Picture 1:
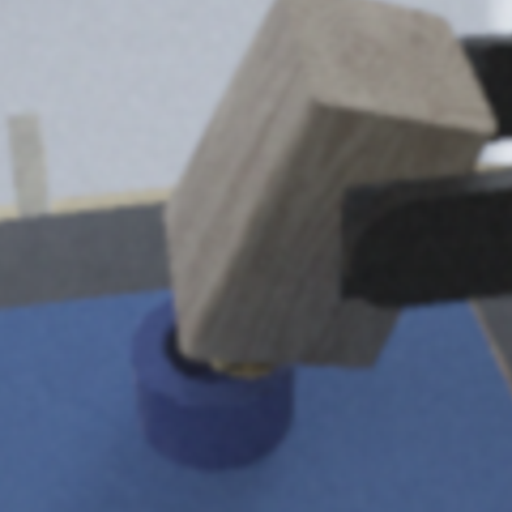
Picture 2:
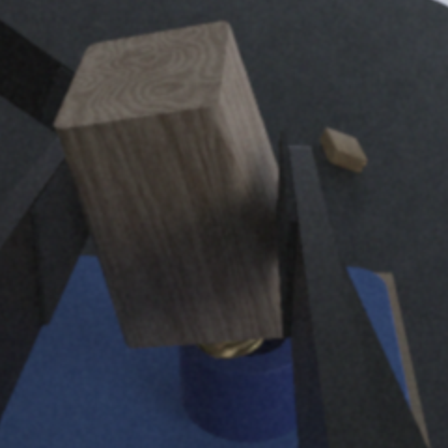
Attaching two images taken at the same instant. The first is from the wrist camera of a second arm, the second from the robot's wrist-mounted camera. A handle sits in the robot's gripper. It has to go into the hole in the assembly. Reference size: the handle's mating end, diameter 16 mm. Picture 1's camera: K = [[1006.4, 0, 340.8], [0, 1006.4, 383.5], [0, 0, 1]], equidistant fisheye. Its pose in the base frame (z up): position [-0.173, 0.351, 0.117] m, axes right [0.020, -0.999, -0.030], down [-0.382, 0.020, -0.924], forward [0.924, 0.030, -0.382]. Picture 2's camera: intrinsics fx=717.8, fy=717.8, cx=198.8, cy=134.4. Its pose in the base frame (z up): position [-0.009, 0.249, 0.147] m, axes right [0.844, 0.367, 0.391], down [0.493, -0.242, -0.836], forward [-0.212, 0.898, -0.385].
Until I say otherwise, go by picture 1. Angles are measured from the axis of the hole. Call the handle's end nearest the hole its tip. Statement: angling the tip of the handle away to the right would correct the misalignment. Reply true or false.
true

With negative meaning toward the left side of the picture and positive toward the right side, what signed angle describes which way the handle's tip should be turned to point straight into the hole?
+17°

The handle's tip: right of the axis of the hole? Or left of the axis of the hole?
right

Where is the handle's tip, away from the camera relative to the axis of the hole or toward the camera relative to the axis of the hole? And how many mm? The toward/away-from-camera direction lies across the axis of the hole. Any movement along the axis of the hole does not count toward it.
toward, 2.1 mm

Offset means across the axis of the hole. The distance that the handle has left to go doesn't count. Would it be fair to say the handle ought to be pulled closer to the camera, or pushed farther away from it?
pushed

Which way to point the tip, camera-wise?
Toward the camera.

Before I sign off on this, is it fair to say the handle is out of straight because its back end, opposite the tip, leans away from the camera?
No
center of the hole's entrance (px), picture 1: (213, 343)
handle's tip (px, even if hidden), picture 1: (238, 341)
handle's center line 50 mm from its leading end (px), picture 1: (349, 123)
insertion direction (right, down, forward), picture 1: [-0.08, 0.68, 0.73]
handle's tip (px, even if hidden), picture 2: (231, 328)
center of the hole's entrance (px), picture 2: (246, 327)
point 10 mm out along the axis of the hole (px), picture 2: (245, 287)
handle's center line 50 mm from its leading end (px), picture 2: (167, 134)
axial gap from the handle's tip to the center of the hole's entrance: 2.4 mm
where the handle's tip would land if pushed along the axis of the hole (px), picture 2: (231, 338)
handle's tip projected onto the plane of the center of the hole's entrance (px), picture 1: (238, 352)

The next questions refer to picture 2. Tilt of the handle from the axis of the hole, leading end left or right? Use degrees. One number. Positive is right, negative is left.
11
